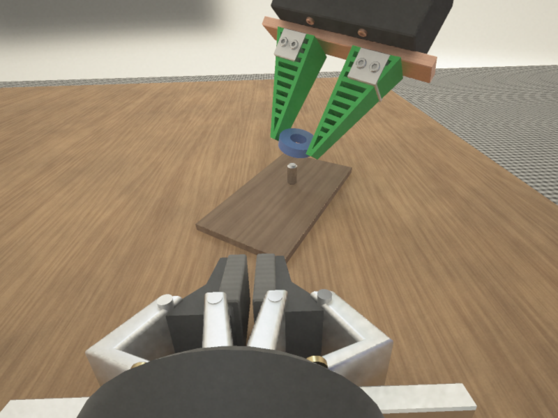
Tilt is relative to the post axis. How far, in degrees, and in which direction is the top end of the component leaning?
10° to the right

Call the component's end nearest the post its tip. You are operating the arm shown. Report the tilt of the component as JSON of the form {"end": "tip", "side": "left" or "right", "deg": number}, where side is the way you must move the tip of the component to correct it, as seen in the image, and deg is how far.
{"end": "tip", "side": "right", "deg": 10}

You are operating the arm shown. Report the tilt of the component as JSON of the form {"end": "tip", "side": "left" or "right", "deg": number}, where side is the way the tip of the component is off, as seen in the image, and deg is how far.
{"end": "tip", "side": "left", "deg": 10}

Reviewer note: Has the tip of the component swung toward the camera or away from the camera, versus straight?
The tip has swung 10° away from the camera.

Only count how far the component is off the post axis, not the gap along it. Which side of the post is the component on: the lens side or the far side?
the far side

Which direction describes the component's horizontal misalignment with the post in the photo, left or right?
Right
